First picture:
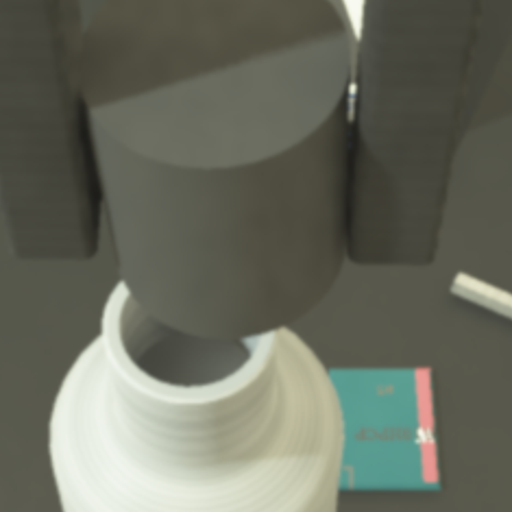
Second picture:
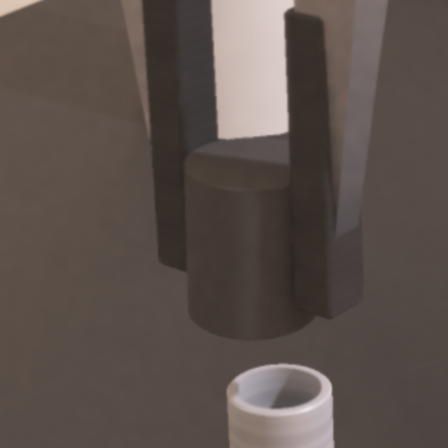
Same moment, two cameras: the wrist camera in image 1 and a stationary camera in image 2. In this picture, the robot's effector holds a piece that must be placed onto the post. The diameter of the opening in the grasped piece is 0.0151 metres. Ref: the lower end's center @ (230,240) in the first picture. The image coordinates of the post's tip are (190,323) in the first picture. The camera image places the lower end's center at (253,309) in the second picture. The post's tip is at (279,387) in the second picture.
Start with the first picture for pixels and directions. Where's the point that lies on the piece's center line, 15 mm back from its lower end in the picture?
(219,121)
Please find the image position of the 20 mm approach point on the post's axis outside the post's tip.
(182,184)
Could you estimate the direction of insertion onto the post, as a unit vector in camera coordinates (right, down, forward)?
[0.02, 0.54, 0.84]
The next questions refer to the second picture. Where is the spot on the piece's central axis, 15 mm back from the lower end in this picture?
(251,210)
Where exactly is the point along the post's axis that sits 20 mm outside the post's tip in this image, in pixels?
(273,256)
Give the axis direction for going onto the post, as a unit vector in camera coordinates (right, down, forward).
[0.03, 0.93, 0.36]
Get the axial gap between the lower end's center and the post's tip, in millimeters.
11.4
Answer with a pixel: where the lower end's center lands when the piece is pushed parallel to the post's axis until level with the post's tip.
(256,383)
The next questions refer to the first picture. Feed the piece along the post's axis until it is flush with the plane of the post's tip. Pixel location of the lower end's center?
(231,314)
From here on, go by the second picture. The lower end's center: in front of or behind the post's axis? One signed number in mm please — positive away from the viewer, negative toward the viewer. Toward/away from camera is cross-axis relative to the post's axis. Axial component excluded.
1.6
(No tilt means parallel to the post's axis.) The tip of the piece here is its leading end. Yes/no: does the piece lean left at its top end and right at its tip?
no
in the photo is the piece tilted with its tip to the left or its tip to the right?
left
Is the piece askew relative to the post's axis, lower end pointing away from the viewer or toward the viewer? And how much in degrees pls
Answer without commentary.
2° away
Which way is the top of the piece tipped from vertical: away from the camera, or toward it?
toward
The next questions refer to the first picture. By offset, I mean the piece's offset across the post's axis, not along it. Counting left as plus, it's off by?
-3.4 mm
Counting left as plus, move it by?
3.4 mm
